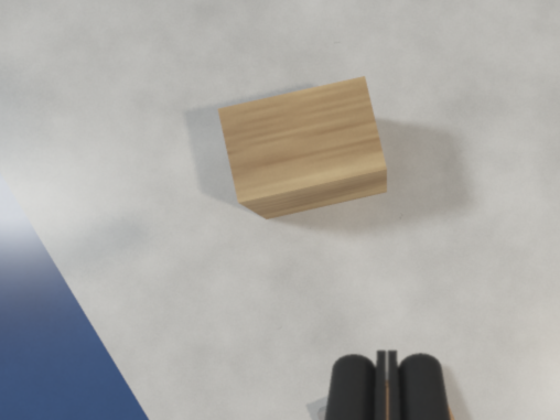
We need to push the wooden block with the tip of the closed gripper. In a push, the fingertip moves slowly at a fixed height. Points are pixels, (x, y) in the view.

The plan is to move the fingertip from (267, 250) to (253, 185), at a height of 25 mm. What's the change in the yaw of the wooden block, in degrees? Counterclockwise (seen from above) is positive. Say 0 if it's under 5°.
-19
